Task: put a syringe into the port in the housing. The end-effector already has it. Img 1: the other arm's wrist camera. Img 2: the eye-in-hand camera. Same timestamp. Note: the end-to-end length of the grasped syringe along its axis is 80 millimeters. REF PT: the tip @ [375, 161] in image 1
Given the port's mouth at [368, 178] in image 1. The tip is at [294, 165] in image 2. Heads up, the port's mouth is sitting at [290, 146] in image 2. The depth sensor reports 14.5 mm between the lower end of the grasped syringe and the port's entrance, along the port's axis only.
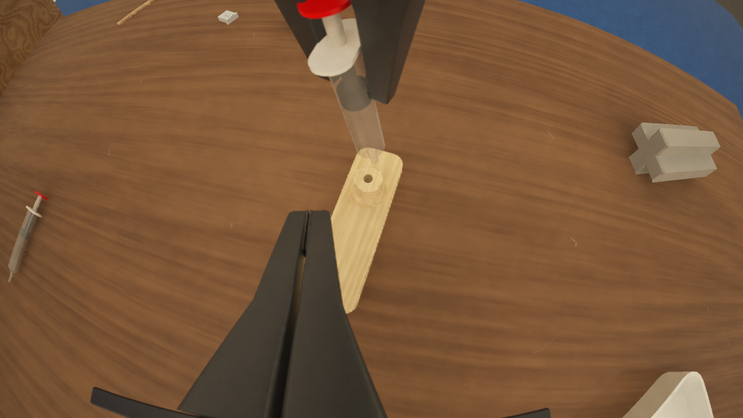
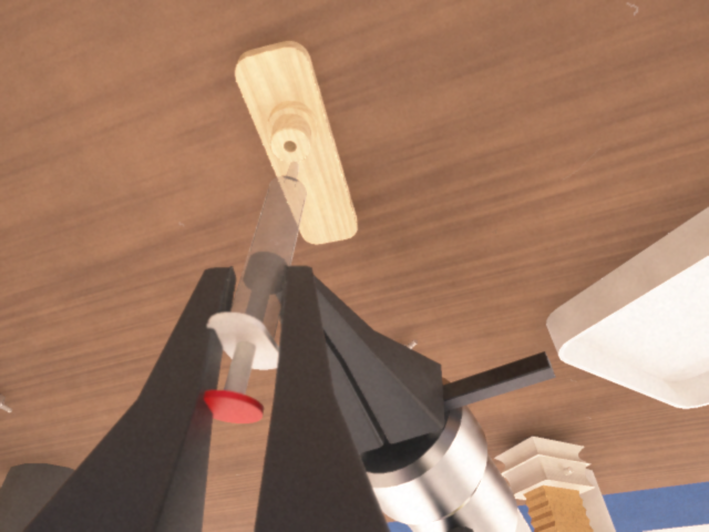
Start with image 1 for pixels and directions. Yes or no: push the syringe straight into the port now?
No. Tilt the syringe's tail end 8° to the right, pivoting on its tip. Shift the syringe 3 mm to the left. Then guide it straight in.
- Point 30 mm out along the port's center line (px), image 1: [365, 142]
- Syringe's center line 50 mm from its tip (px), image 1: [350, 79]
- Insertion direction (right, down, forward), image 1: [0.00, 0.38, 0.93]
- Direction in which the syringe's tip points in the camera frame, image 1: [0.14, 0.37, 0.92]
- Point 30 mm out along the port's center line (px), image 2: [283, 201]
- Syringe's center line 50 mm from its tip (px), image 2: [260, 293]
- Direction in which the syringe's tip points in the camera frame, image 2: [0.08, -0.77, 0.63]
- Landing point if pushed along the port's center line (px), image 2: [297, 140]
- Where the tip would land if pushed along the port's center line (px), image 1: [375, 177]
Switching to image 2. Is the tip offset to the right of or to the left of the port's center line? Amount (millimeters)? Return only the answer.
Right, 2 mm
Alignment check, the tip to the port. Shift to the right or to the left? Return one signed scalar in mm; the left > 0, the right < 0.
2
